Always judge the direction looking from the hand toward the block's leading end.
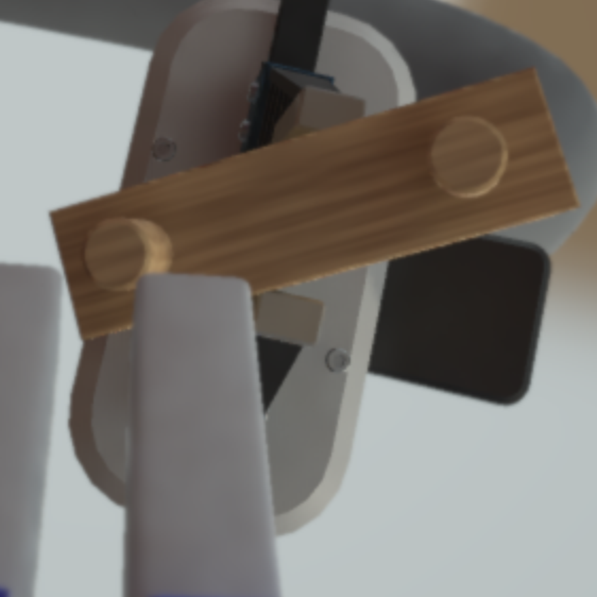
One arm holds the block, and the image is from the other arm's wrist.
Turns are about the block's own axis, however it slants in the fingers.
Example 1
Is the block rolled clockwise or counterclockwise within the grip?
clockwise
